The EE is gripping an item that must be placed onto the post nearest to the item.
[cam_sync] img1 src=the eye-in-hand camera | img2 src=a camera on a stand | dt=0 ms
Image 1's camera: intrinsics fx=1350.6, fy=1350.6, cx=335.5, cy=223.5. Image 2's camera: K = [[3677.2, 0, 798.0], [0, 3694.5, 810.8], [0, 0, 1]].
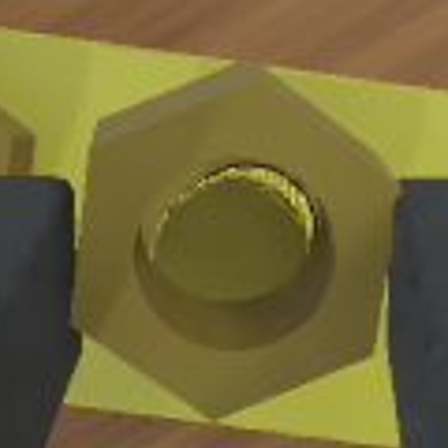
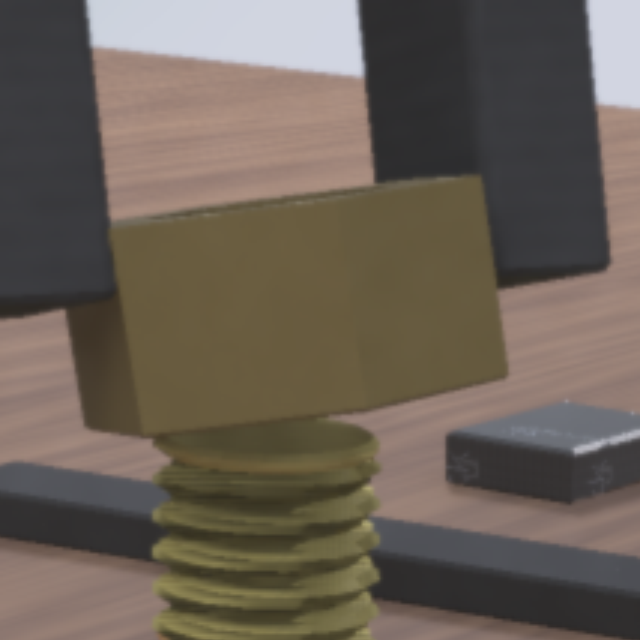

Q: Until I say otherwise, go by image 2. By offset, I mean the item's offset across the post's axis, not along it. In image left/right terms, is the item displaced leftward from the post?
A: No

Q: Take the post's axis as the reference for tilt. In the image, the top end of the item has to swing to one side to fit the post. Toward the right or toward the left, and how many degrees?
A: Toward the right, 9.7°

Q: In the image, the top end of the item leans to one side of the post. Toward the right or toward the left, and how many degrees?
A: Toward the left, 9.7°

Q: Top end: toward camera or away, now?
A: away

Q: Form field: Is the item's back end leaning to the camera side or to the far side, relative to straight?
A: The back end leans 6.3° to the far side.

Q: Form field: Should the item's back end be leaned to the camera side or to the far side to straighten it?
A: The back end should be leaned 6.3° to the camera side.

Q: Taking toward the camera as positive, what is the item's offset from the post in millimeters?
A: 4.2 mm
